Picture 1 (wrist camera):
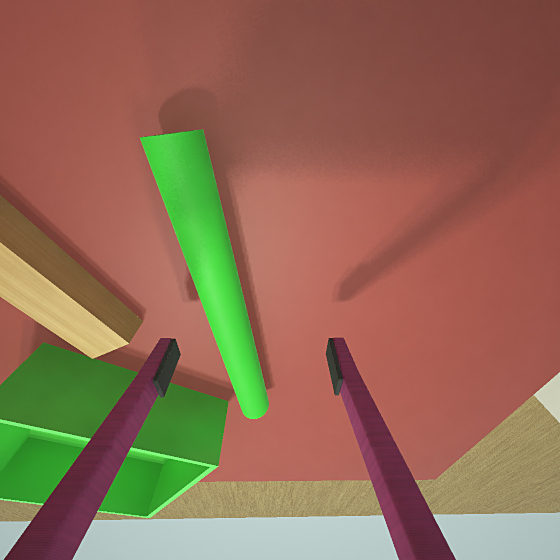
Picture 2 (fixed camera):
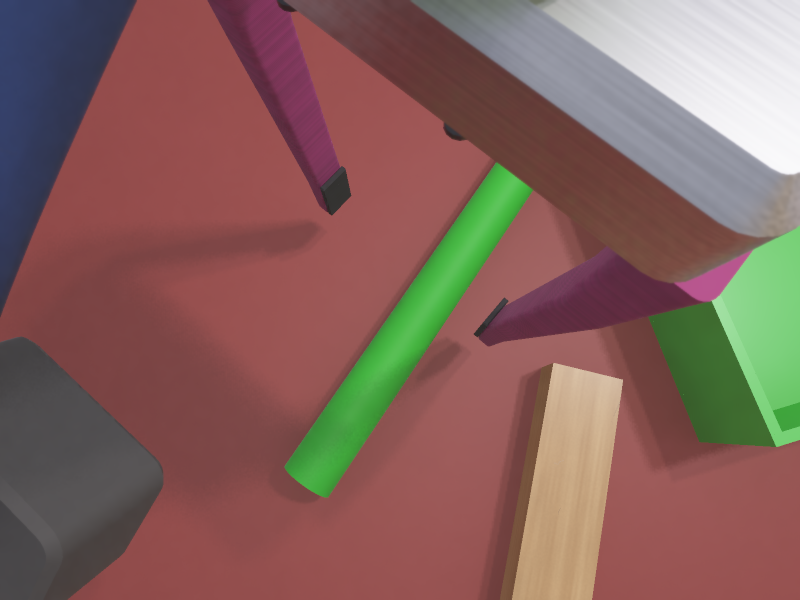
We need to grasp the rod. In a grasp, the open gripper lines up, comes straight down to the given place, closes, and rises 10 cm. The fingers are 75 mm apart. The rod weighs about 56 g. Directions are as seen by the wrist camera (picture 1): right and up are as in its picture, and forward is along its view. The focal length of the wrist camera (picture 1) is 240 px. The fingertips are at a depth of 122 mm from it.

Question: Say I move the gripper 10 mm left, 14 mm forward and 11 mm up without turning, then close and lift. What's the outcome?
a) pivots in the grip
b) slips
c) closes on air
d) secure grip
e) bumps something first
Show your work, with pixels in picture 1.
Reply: Open fingertips: (172, 318) and (304, 318)
Their height above the table: 8 mm
Way in: clear.
The fingers overlap it by 13 mm from their tips.
Width at the pads: 22 mm
Once gripped, the pads press on it about 5° from head-on.
Weight: about 56 g
Center of mass: (229, 320), 2 mm horizontally from the middle of where it's gripped
The pads can hold that.
Answer: d

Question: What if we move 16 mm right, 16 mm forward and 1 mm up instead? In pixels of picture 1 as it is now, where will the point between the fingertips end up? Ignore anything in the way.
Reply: (283, 336)

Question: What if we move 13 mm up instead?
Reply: (253, 320)
